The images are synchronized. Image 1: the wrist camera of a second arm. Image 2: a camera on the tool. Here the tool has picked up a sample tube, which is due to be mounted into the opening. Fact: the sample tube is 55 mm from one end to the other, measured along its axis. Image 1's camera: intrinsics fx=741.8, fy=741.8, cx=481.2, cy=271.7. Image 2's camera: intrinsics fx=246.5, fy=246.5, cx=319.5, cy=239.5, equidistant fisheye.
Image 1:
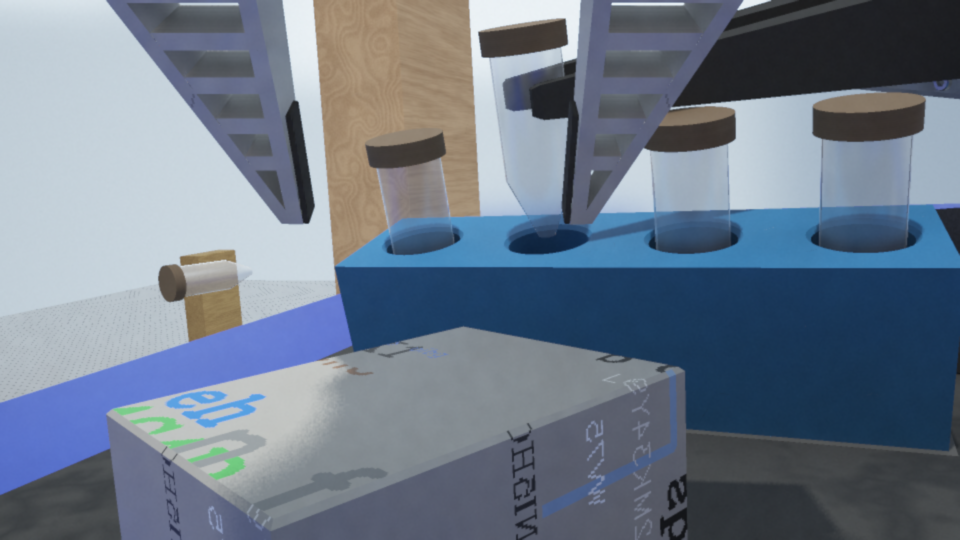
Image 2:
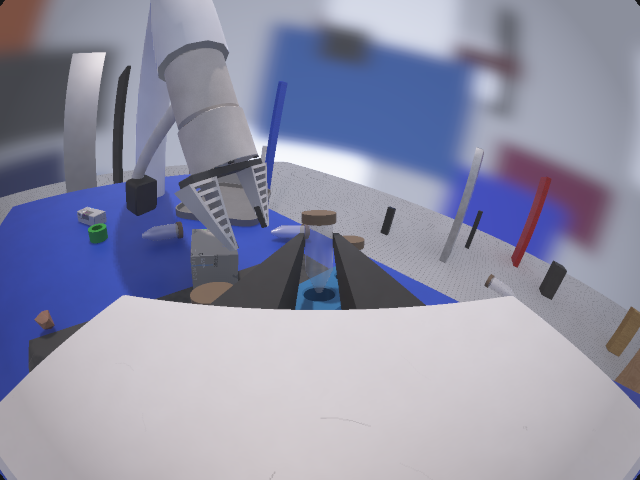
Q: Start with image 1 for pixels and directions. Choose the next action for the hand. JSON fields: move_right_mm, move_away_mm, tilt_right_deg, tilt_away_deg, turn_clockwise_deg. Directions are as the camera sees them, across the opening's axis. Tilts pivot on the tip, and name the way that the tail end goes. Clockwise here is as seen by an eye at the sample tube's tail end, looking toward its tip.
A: {"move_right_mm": 0.0, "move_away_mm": 0.2, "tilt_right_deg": 0, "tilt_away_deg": 0, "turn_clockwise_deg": 0}
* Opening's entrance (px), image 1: (547, 238)
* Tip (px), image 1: (547, 234)
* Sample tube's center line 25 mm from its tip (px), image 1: (536, 145)
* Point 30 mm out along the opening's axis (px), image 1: (535, 130)
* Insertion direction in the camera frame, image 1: [0.14, 0.92, 0.35]
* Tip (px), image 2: (319, 291)
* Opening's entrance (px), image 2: (319, 293)
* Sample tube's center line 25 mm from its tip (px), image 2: (318, 258)
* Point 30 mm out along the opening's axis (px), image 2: (319, 252)
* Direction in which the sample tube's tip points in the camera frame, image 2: [0.00, 0.96, 0.27]
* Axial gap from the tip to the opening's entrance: 1.2 mm
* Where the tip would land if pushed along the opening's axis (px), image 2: (319, 292)
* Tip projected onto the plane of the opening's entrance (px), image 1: (547, 238)
